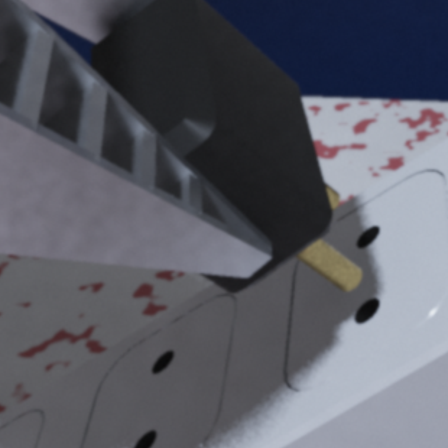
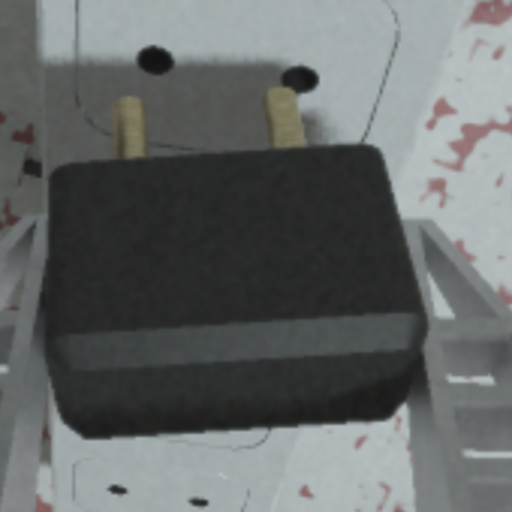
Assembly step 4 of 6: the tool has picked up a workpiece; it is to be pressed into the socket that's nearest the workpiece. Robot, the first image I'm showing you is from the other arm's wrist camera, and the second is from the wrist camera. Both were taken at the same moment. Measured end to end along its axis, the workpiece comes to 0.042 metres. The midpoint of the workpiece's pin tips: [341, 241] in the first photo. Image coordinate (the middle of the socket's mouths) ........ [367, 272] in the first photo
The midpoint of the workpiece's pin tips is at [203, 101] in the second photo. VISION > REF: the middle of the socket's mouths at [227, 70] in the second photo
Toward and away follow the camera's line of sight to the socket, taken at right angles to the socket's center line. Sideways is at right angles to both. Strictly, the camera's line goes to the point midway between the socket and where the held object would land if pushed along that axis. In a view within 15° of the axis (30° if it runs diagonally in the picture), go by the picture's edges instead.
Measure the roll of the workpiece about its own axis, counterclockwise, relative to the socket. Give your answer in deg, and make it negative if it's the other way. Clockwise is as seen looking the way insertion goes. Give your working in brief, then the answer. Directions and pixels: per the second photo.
Across its tip, its midline runs from [112, 107] to [295, 95]
Matched to the socket, that would run from [112, 100] to [294, 102]
So it's rolled about 7° counterclockwise
So: +7

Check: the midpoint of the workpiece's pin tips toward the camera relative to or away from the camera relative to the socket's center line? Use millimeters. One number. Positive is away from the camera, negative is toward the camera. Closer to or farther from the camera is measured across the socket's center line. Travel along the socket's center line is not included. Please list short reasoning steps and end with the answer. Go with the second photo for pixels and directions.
The second photo: tip at [203, 101], socket at [227, 70]
The first photo: tip at [341, 241], socket at [367, 272]
Let g be the gap along the axis, d the offset away from the second photo's camera, and s the offset to the right in the second photo
s ≈ -2.5 mm
In the second photo it looks 4.2 mm out along the axis: 0.67 g + 0.74 d + 0.01 s = 4.2
In the first photo it looks -0.8 mm across the axis (down is positive): 0.9 d + 0.44 s = -0.8
Solving: g = 5.9 mm, d = 0.3 mm
So: +0.3

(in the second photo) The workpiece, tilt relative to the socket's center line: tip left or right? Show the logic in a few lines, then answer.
Tip at [203, 101]
30 mm back along its center line: [226, 298]
If it were straight, that would be at [177, 295]
The difference has a component of 48.6 px right
At about 9.41 px/mm, that's 48.6 / 9.41 = 5.2 mm
Its back end leans asin(5.2 / 30) = 10° that way, so its tip points left
So: left

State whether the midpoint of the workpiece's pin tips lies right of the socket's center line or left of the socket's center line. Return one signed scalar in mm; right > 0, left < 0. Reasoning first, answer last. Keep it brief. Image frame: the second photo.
Tip at [203, 101], socket at [227, 70]
Gap along the axis ≈ 6.0 mm
Pushed straight in, it lands at [208, 69]
Its miss has a component of 19.4 px left
Scale that way ≈ 7.68 px/mm
Offset = 19.4 / 7.68 = 2.5 mm
So: -2.5

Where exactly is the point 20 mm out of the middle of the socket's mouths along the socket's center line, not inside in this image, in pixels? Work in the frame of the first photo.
[281, 193]

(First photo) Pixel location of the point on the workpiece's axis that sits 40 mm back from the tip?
[145, 89]

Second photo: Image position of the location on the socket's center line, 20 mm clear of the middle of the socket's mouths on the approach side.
[214, 184]

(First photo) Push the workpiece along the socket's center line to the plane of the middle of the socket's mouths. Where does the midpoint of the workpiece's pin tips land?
[366, 263]

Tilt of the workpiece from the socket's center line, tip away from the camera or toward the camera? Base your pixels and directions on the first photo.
away

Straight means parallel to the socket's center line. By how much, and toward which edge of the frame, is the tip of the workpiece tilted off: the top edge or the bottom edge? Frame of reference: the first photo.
4° toward the top edge

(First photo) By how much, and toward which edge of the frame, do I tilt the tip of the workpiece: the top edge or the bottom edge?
4° toward the bottom edge
